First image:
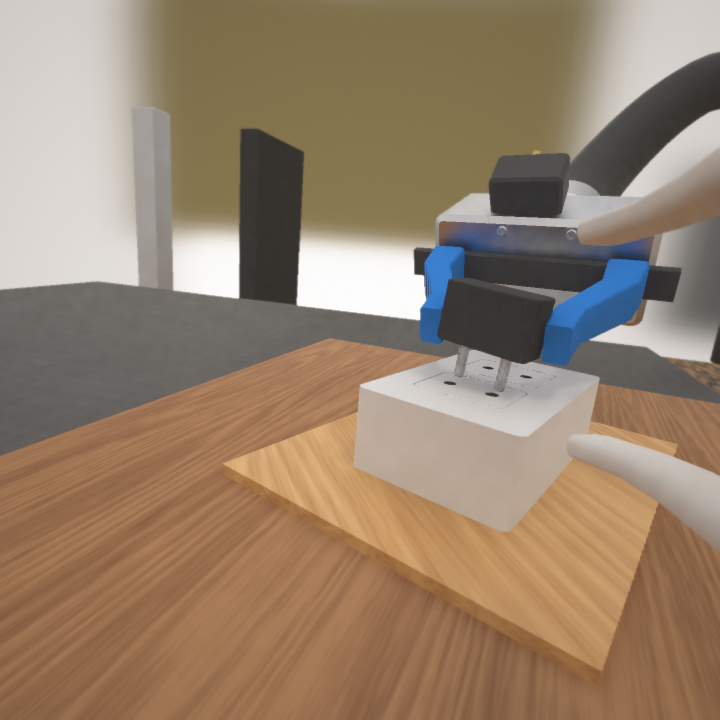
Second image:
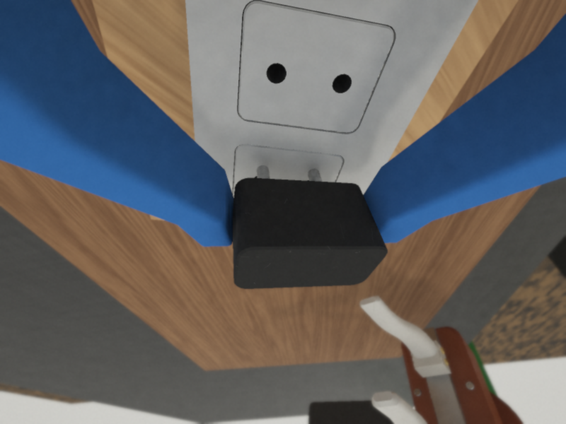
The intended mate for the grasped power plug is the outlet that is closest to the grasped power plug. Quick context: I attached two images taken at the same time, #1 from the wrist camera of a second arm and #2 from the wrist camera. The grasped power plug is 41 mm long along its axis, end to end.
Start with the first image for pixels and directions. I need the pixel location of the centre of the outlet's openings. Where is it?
(470, 388)
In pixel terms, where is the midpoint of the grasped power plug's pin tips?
(478, 382)
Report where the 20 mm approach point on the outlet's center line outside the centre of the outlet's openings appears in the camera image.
(477, 341)
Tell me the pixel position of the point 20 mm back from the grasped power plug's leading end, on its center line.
(488, 337)
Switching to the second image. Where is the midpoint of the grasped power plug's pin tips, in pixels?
(288, 170)
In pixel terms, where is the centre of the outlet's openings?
(284, 183)
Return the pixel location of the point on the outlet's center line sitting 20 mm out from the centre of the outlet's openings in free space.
(287, 223)
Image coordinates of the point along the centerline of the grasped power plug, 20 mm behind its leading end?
(297, 212)
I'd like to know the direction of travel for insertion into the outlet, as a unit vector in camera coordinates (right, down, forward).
[-0.04, -0.75, 0.66]
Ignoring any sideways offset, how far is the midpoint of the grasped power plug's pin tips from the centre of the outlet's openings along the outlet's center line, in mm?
1 mm
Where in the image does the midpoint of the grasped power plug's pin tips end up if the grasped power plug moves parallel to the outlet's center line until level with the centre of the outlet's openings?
(288, 168)
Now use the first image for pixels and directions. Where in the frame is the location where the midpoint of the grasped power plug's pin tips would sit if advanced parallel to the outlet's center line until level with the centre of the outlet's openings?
(477, 385)
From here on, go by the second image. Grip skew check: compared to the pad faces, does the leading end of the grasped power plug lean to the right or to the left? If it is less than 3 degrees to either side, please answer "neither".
Left
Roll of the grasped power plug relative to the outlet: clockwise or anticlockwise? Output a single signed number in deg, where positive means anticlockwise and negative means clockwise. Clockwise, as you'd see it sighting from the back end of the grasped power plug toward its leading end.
-1.2
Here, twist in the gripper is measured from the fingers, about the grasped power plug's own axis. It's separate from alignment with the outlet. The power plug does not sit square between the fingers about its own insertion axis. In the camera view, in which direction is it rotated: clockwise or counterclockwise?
Clockwise
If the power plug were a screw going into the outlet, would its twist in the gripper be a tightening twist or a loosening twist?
It would be a tightening twist of 10.2 degrees.
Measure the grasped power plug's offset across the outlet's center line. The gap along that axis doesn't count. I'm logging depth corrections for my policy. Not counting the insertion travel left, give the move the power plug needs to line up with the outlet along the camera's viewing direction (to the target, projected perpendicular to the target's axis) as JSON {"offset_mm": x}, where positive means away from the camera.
{"offset_mm": 7}
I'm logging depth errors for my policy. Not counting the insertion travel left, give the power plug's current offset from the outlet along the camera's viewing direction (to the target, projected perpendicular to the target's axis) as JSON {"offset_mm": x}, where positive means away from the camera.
{"offset_mm": -7}
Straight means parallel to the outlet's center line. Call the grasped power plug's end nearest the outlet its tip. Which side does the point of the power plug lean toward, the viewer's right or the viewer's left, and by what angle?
The viewer's left, 5.1°
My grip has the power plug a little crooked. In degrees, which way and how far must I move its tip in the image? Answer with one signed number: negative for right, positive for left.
-5.1°
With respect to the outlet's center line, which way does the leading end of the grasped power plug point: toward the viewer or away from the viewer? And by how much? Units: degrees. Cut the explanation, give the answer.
1.3 degrees toward
